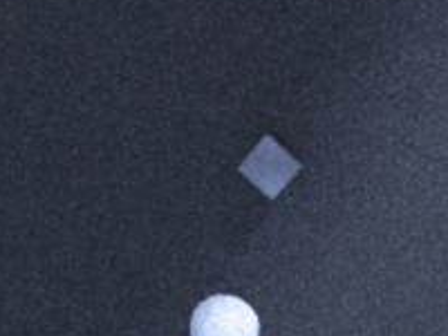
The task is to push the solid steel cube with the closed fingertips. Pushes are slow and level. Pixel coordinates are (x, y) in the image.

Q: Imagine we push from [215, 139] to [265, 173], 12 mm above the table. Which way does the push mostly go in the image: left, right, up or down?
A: right

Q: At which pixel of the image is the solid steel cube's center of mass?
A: [272, 164]

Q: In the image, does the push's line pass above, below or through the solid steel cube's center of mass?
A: Below it

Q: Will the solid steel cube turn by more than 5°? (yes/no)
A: yes
